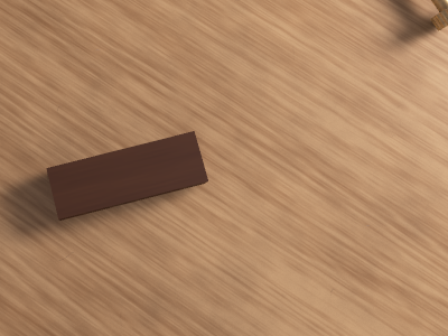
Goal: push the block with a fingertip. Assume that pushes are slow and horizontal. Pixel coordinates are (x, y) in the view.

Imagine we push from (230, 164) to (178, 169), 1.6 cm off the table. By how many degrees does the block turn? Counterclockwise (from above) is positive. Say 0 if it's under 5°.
0
